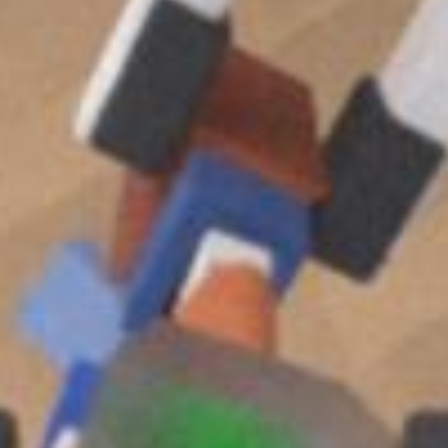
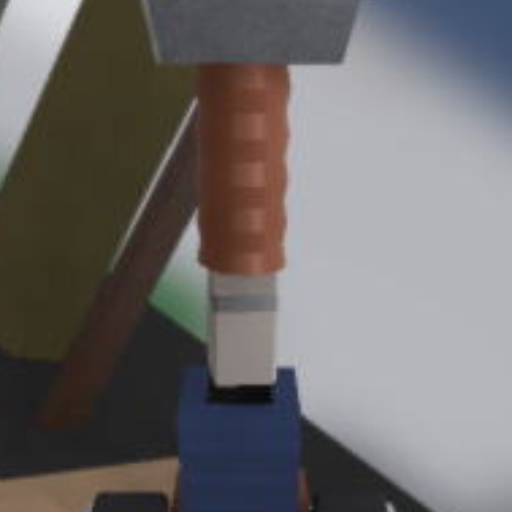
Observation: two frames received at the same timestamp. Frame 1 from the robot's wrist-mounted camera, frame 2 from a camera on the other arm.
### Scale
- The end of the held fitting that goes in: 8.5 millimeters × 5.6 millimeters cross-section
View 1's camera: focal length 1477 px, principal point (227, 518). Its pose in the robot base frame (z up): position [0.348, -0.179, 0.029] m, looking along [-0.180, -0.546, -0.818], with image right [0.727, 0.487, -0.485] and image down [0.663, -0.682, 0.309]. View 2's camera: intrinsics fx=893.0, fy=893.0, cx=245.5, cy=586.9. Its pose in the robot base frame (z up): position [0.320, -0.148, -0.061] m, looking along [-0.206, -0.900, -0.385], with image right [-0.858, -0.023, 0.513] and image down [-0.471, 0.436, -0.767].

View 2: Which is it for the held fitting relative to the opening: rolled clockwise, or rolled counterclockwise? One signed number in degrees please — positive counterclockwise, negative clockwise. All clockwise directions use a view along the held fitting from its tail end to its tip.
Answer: 6

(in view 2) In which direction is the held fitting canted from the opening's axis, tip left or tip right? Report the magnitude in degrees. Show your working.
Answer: Tip at (240, 372)
20 mm back along its center line: (241, 135)
If it were straight, that would be at (239, 135)
The difference has a component of 2.2 px right
At about 12.04 px/mm, that's 2.2 / 12.04 = 0.2 mm
Its tail end leans asin(0.2 / 20) = 1° that way, so its tip points left
Answer: left, 1°

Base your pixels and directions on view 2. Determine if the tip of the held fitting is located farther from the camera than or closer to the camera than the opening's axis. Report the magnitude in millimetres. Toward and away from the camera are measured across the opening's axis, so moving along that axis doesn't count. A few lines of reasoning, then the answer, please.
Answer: View 2: tip at (240, 372), opening at (239, 388)
View 1: tip at (222, 284), opening at (214, 289)
Let g be the gap along the axis, d the offset away from view 2's camera, and s the offset to the right in view 2
s ≈ 0.1 mm
In view 2 it looks 1.5 mm out along the axis: 0.95 g + 0.32 d = 1.5
In view 1 it looks -0.5 mm out along the axis: 0.41 g + 0.82 d - 0.4 s = -0.5
Solving: g = 2.1 mm, d = -1.6 mm
Answer: closer, 1.6 mm
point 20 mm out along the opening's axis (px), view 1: (211, 400)
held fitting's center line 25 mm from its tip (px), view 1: (215, 434)
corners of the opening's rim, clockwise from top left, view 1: (206, 228), (272, 261), (221, 348), (157, 317)
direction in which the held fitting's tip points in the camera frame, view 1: [0.02, -0.55, 0.84]
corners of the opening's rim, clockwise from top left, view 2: (209, 373), (271, 373), (273, 404), (205, 404)
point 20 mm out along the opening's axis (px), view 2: (239, 161)
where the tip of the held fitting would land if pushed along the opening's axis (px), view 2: (240, 393)
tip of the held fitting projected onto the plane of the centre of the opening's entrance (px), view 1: (222, 274)

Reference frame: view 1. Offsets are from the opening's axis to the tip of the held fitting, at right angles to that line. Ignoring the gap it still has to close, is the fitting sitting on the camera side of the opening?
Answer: Yes

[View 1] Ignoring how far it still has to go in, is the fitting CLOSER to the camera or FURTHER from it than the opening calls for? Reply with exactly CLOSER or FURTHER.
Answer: CLOSER
